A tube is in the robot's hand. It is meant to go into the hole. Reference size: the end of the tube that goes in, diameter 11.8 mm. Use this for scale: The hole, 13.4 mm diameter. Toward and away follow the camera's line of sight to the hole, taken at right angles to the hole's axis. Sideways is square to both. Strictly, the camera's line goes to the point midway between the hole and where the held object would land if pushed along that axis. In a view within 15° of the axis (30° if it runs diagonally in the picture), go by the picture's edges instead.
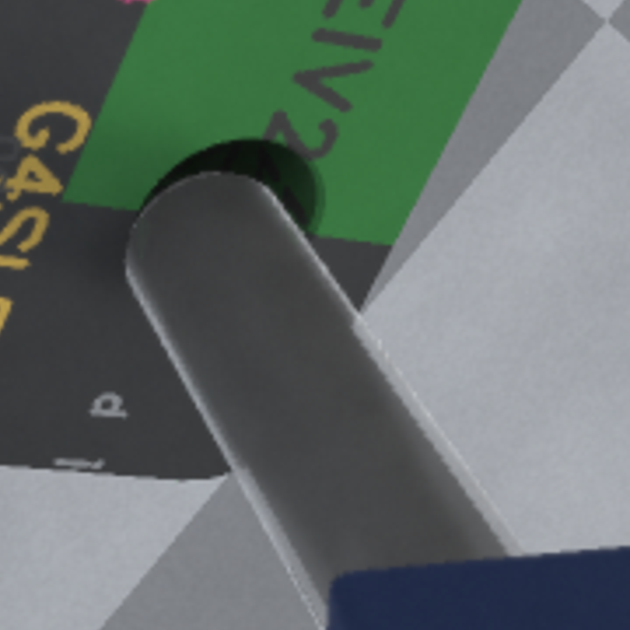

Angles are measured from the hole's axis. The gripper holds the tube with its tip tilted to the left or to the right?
The tip is tilted to the left.

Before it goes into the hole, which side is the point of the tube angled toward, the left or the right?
It's angled toward the left.

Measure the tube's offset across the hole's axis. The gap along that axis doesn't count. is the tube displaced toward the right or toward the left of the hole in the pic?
toward the left
